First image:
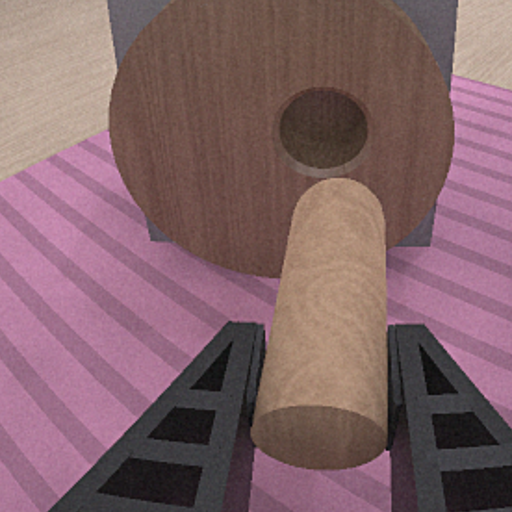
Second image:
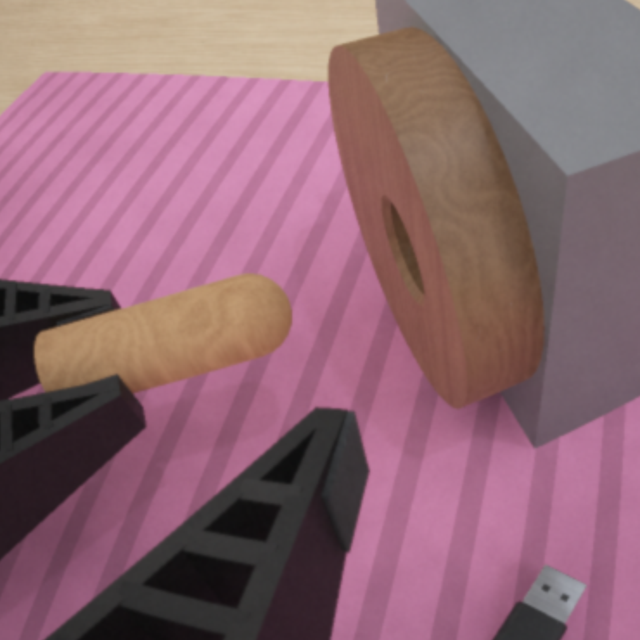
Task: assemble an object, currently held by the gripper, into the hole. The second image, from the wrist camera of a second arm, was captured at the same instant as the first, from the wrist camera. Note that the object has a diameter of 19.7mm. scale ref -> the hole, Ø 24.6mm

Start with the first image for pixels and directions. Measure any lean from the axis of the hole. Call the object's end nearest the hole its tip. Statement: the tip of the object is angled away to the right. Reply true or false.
true

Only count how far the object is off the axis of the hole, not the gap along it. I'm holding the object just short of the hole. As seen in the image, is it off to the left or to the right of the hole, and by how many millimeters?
To the right, 4.2 mm

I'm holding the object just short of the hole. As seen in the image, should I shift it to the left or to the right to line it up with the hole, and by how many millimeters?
To the left, 4.2 mm

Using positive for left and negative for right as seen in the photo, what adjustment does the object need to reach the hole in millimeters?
+4.2 mm
